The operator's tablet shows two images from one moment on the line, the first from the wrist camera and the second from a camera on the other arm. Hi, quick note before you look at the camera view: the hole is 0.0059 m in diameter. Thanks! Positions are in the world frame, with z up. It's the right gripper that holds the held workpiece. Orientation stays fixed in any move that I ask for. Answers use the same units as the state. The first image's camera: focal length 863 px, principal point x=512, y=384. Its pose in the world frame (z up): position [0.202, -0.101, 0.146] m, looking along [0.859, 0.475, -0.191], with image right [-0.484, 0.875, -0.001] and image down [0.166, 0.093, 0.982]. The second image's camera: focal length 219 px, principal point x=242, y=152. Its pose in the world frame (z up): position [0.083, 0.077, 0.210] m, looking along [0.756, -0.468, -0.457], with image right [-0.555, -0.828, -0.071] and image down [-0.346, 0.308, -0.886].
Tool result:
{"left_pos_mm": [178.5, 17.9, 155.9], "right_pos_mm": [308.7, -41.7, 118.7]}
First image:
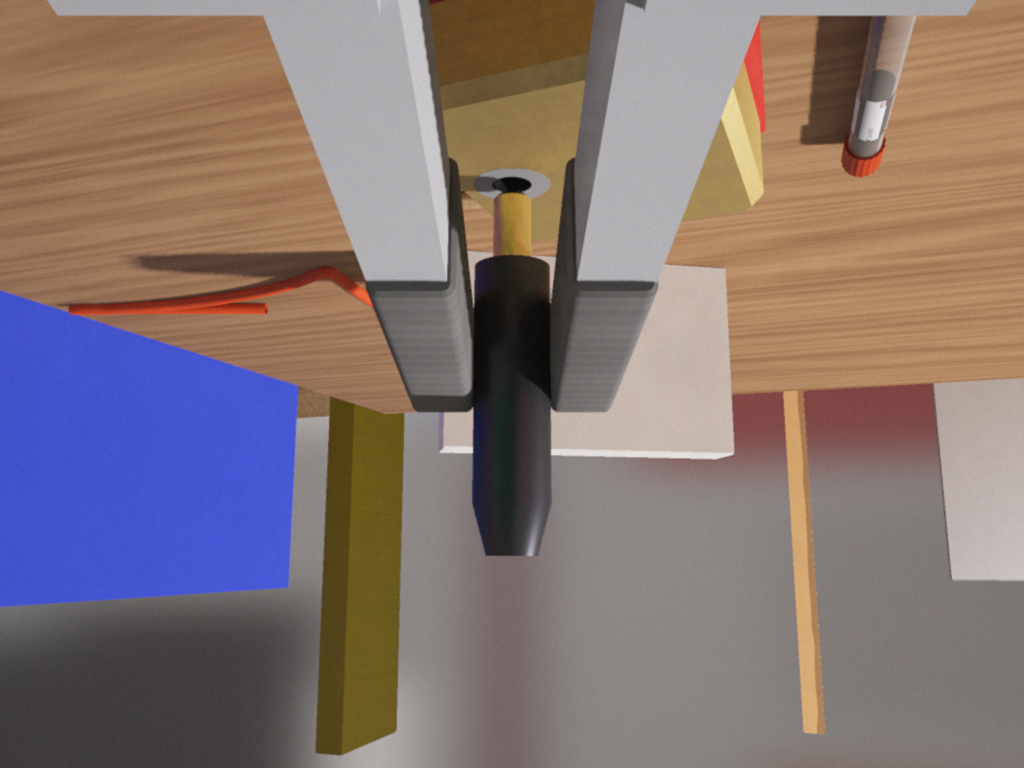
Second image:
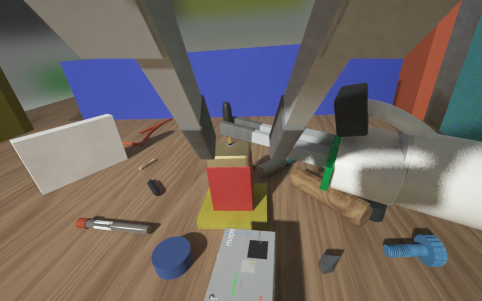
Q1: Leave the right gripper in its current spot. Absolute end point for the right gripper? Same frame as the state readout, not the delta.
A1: [308.7, -41.7, 118.7]
